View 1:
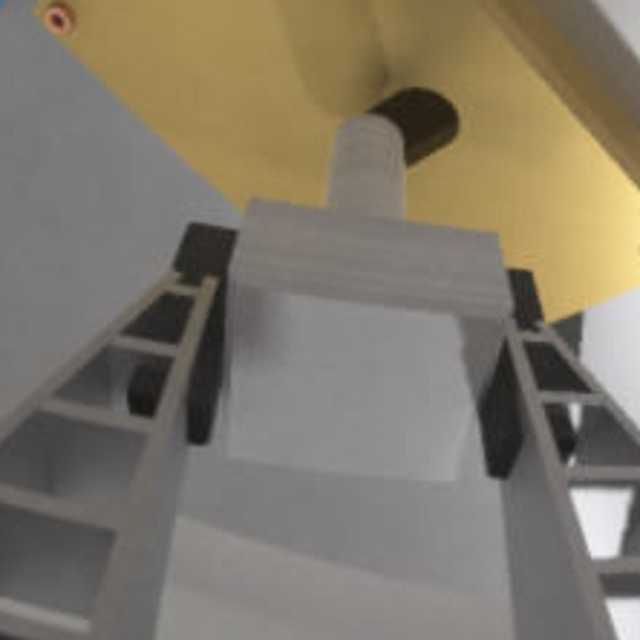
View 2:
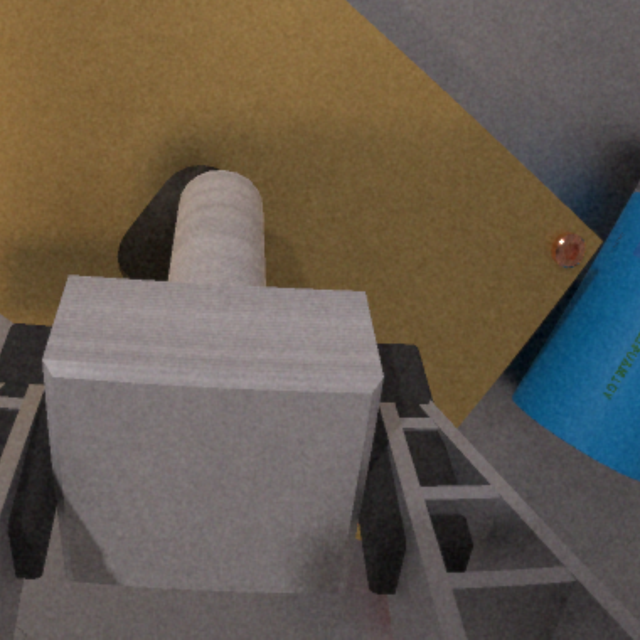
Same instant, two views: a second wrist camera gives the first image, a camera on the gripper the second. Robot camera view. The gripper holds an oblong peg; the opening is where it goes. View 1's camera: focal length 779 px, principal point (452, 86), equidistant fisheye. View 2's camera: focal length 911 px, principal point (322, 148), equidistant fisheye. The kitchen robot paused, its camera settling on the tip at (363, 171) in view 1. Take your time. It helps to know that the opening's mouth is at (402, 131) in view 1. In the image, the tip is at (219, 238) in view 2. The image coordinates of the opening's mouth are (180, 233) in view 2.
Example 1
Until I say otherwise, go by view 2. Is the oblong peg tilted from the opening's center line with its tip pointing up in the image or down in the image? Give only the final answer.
Up
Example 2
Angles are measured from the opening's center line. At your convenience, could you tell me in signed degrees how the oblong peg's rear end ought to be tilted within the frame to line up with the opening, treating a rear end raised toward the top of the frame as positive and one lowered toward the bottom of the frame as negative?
+13°
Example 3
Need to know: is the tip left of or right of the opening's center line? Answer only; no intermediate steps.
Right
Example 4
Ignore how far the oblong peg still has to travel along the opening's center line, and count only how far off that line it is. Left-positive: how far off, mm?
-4.0 mm
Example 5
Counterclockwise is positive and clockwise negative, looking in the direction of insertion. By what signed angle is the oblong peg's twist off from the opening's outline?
+38°
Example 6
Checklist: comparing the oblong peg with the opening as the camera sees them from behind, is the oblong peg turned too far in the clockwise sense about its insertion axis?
No
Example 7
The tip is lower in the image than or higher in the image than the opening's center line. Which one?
Higher
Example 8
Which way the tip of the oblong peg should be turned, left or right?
It should be turned to the left.
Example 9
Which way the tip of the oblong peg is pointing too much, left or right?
It points too much to the right.
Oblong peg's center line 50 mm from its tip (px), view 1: (353, 395)
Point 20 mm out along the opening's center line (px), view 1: (373, 212)
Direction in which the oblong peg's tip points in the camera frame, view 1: [-0.08, -0.39, 0.92]
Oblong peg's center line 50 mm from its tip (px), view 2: (208, 497)
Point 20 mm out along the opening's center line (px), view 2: (202, 272)
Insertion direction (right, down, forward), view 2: [-0.29, -0.16, 0.94]
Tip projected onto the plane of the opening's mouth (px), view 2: (207, 220)
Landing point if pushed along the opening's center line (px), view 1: (378, 133)
